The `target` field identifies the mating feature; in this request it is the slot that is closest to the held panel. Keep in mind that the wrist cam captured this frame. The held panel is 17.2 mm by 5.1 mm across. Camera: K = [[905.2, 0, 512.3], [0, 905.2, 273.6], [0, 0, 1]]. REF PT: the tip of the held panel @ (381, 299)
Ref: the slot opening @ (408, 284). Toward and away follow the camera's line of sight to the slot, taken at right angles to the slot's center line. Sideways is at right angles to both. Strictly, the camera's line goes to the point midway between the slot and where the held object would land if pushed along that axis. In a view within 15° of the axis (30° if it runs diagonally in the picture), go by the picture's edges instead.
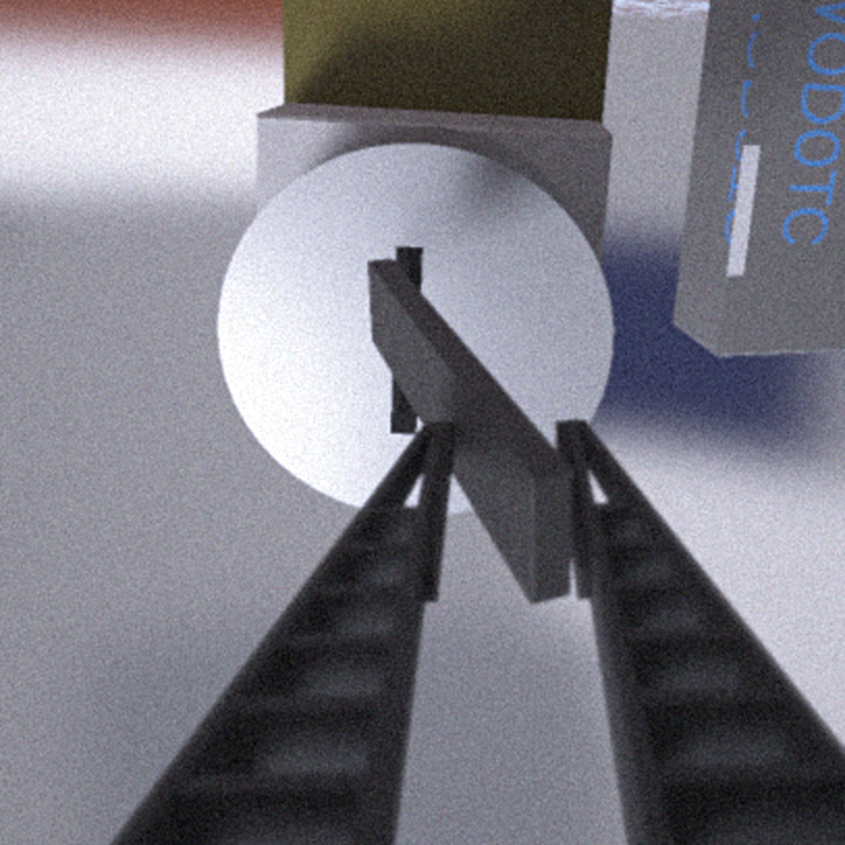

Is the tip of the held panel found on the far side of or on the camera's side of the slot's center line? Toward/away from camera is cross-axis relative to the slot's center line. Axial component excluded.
camera's side
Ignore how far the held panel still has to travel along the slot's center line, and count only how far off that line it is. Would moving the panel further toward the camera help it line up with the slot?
No
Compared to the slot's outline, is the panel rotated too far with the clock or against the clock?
against
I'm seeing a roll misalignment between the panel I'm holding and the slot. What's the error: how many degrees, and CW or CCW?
4.1° CCW
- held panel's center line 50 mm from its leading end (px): (451, 397)
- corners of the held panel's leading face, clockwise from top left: (366, 260), (391, 257), (395, 336), (371, 339)
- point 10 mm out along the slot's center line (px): (403, 296)
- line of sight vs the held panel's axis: 22.2 degrees
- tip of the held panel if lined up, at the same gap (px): (394, 323)
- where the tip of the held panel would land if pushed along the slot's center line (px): (397, 263)
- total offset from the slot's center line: 5.8 mm
